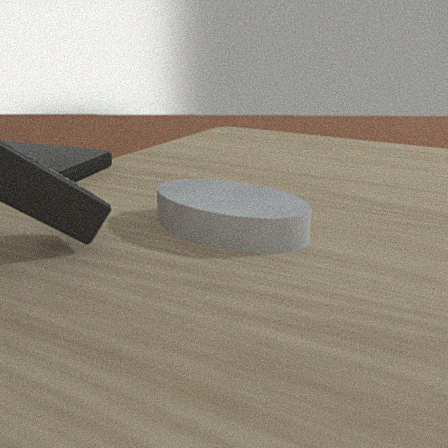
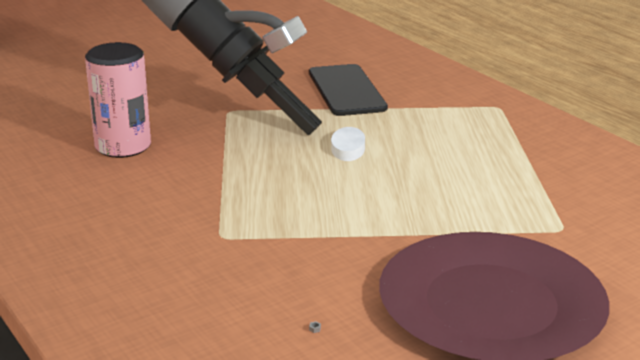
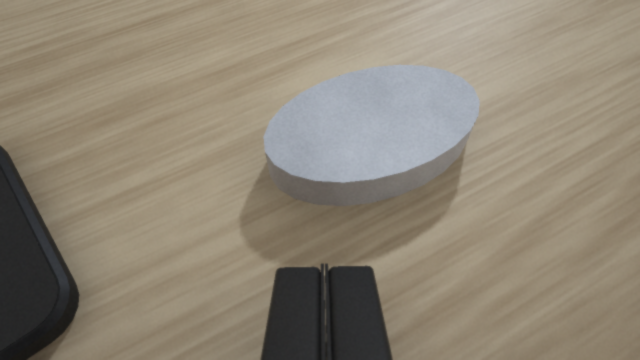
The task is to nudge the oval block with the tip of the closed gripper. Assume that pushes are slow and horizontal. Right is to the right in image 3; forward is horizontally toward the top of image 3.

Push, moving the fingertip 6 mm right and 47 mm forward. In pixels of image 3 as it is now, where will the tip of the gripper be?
[345, 138]

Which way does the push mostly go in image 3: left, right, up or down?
up

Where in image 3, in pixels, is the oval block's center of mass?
[372, 132]

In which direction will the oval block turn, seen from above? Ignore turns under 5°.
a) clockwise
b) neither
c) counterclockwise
a

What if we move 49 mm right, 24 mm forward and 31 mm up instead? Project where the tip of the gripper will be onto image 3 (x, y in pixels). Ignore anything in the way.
[562, 130]

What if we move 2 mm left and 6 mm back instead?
[318, 316]
